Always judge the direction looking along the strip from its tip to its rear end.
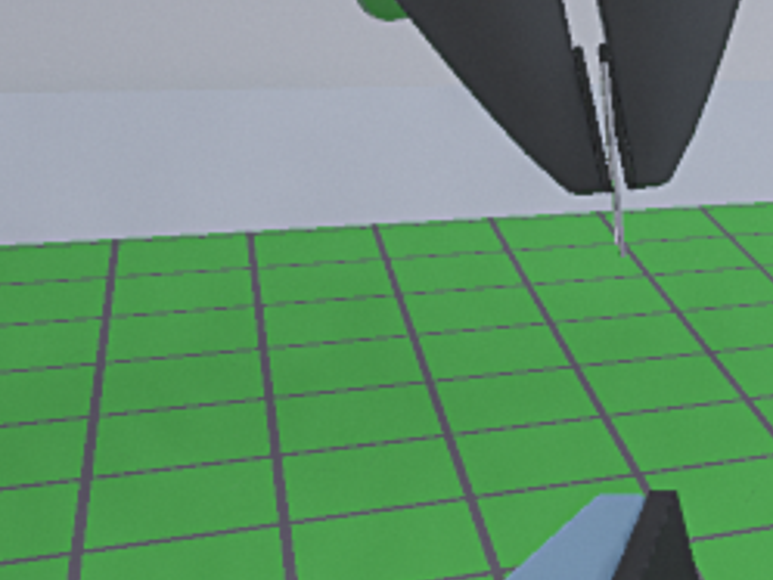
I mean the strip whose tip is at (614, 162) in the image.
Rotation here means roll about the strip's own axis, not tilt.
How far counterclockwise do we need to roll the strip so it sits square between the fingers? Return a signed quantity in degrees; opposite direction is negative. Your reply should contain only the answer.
+6
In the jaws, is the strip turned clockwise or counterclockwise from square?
clockwise
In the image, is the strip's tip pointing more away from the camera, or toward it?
toward
